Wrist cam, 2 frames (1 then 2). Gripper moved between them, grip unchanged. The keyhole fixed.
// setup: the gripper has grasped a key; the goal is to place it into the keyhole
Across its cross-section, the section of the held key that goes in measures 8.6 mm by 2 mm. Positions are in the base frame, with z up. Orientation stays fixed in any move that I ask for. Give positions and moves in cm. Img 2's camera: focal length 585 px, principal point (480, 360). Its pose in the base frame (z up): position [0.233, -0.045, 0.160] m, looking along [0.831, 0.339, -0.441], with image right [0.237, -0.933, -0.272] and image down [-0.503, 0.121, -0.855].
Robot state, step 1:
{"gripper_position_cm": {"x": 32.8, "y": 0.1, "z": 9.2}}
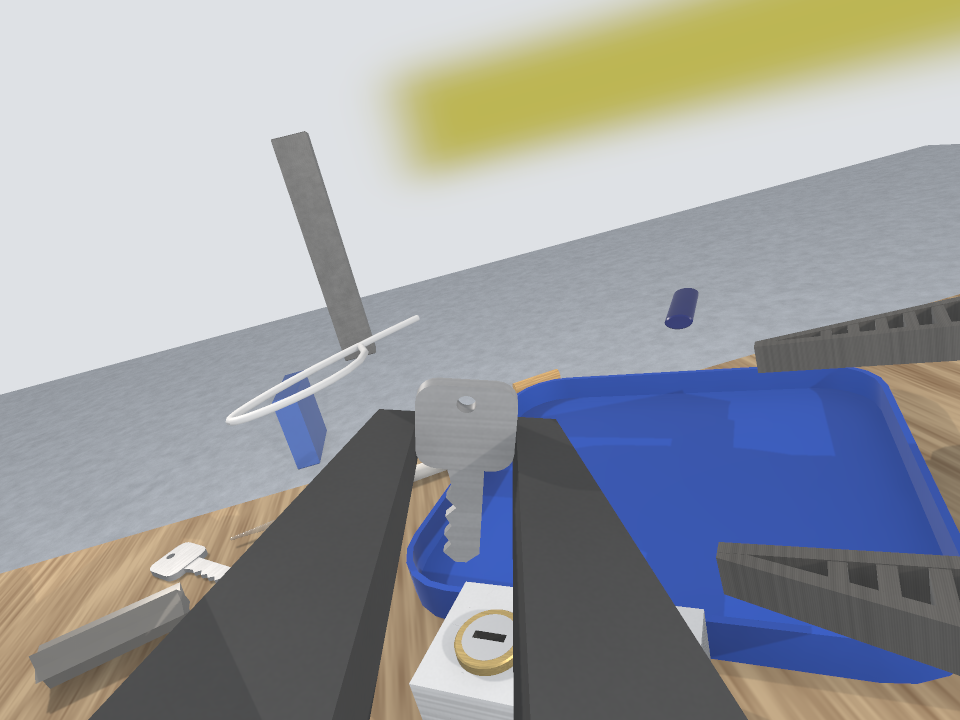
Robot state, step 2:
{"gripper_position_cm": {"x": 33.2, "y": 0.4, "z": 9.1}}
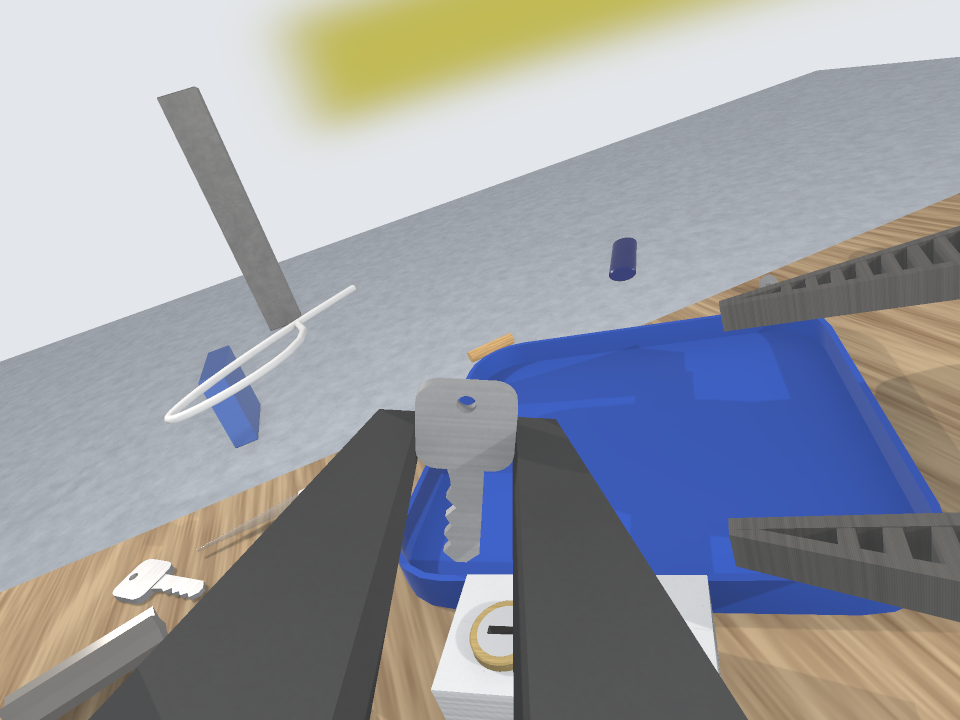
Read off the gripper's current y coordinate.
0.4
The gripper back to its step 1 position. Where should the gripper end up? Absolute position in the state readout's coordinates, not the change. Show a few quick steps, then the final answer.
Now at {"x": 33.2, "y": 0.4, "z": 9.1}
Move by {"x": -0.4, "y": -0.3, "z": 0.1}
x: 33.2 - 0.4 = 32.8
y: 0.4 - 0.3 = 0.1
z: 9.1 + 0.1 = 9.2
So: {"x": 32.8, "y": 0.1, "z": 9.2}
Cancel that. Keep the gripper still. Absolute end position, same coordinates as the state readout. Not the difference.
{"x": 33.2, "y": 0.4, "z": 9.1}
